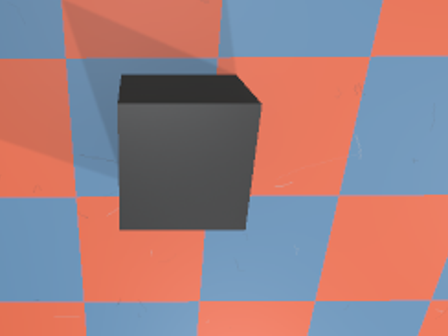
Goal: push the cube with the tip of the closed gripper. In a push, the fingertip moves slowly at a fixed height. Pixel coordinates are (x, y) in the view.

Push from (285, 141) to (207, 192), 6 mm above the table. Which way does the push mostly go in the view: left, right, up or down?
left

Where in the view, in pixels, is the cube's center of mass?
(180, 149)

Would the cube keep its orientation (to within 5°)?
No.
